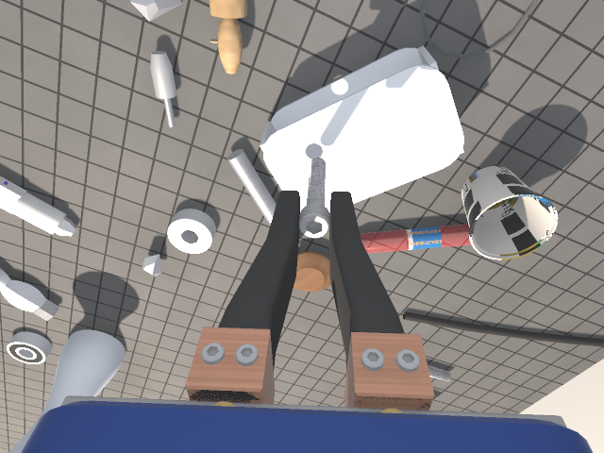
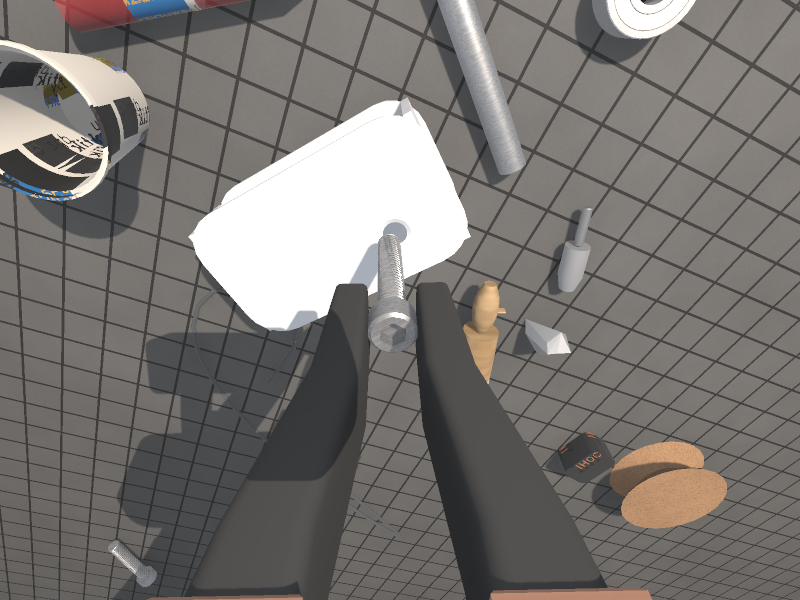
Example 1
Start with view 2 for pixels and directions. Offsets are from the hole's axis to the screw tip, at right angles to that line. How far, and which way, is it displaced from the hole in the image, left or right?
2 mm left

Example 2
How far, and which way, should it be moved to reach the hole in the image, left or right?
2 mm right

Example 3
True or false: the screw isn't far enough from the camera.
True

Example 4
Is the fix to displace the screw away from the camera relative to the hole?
Yes
